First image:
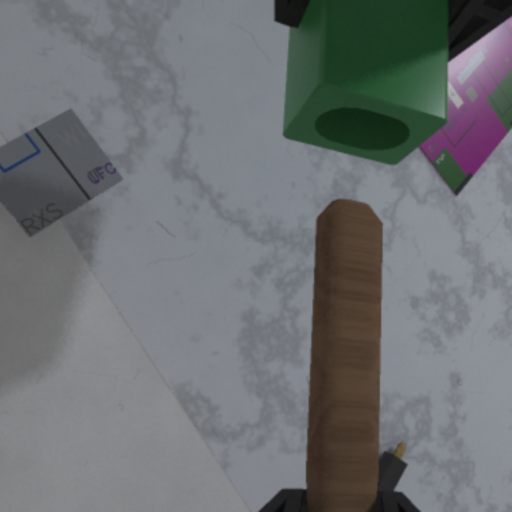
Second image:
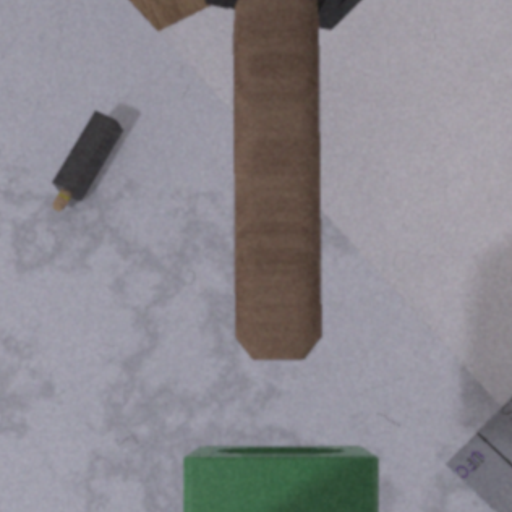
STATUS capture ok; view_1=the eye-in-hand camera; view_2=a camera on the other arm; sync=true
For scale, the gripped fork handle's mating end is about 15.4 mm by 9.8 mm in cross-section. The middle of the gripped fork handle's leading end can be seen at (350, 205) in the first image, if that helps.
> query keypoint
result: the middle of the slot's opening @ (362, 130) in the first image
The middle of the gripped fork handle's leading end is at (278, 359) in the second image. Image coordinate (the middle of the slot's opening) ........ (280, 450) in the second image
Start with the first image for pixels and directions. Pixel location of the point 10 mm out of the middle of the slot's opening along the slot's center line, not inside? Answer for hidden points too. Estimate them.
(361, 172)

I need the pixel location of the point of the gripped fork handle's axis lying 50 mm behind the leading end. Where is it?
(343, 431)

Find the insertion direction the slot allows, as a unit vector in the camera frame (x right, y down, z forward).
[0.04, -0.98, 0.20]

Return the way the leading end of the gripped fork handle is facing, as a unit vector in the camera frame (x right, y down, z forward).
[0.03, -0.98, 0.20]

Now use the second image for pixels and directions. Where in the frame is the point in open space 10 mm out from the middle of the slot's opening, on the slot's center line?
(280, 390)

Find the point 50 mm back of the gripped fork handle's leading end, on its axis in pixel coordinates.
(276, 78)

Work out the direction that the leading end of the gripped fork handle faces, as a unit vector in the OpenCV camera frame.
[0.01, 1.00, -0.02]

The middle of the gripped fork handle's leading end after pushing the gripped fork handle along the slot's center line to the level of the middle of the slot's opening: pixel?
(278, 448)

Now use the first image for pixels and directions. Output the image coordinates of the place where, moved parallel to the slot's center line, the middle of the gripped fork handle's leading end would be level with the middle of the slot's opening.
(353, 142)

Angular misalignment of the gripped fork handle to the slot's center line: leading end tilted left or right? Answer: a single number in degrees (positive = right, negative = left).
-0.5

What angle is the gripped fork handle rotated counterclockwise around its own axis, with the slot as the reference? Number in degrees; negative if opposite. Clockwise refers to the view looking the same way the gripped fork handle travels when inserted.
0.0

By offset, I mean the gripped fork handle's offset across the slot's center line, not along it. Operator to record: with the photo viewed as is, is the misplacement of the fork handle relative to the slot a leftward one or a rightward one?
Leftward

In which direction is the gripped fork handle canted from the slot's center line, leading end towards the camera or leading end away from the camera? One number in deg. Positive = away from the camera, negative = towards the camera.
0.3

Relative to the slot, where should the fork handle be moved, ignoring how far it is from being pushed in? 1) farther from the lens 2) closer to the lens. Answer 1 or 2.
2

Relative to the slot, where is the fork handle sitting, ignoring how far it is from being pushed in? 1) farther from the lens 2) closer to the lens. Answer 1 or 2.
1

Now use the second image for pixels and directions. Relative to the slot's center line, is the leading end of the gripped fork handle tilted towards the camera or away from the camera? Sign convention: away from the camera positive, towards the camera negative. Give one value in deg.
0.5

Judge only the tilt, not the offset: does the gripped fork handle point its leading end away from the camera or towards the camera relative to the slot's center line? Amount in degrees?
Away, 0.5°
